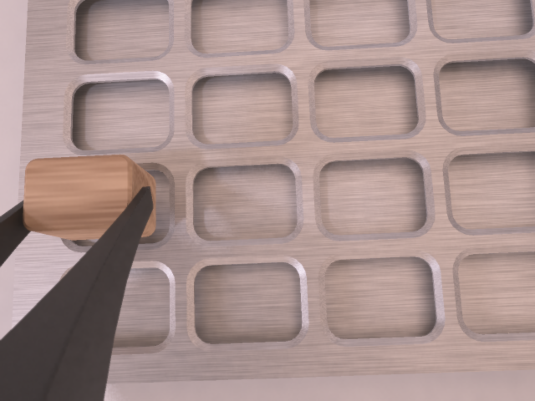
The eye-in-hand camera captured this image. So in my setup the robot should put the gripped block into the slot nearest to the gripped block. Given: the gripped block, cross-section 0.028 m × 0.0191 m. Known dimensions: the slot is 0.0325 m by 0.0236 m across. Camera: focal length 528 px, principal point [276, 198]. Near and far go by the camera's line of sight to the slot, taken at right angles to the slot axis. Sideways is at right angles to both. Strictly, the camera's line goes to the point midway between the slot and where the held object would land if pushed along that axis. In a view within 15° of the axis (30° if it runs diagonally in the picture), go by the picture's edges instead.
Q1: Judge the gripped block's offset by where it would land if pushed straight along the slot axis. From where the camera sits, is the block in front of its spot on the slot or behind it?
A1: in front

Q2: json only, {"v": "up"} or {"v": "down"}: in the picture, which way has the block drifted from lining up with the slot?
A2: {"v": "down"}

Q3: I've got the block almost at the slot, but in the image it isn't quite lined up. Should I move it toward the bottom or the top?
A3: top
